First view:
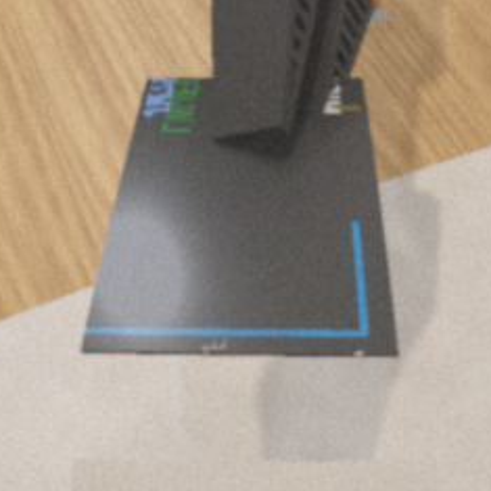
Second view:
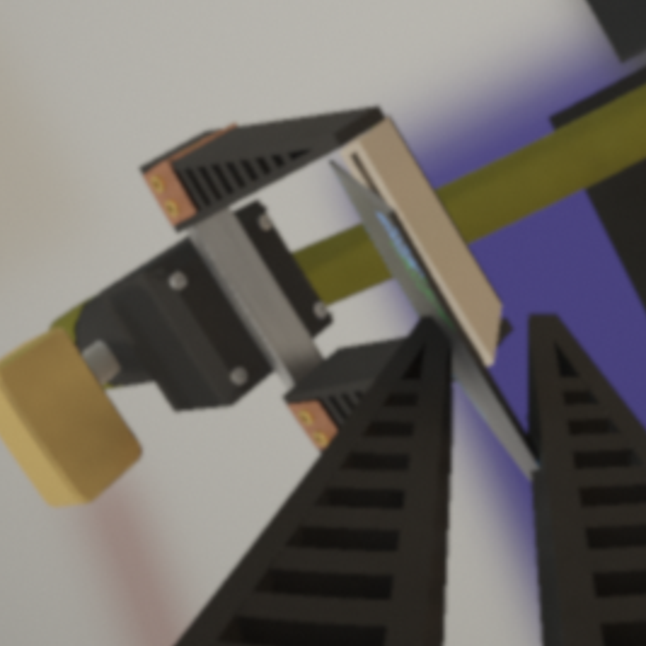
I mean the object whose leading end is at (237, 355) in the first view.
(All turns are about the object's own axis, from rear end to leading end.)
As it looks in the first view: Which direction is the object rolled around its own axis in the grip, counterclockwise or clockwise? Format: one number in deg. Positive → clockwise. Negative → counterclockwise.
28
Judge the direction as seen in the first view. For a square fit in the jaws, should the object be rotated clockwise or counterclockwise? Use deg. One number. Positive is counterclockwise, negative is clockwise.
28
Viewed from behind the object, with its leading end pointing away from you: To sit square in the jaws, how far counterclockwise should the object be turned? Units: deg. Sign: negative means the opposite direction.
-28
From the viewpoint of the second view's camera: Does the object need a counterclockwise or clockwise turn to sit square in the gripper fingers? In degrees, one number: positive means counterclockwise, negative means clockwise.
-28
